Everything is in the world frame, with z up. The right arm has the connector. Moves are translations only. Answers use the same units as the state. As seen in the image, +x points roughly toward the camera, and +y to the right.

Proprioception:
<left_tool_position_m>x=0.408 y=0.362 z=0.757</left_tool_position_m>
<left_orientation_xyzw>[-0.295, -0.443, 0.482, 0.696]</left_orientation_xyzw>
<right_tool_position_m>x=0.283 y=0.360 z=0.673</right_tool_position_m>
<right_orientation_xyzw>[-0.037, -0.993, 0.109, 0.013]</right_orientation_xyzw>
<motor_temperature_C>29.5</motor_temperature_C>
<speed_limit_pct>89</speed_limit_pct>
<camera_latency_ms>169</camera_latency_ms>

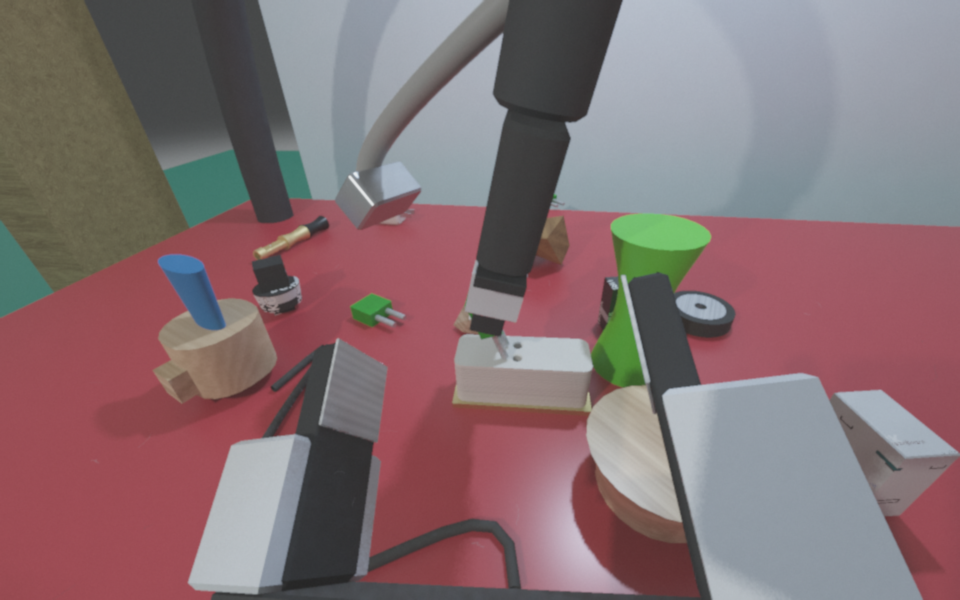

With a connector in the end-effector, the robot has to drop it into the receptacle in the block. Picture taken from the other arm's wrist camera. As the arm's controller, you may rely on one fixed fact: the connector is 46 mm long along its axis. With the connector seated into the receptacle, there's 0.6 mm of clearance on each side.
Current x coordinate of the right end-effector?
0.283 m
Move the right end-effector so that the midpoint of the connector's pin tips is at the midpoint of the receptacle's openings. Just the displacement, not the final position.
x=-0.001 y=0.007 z=-0.002
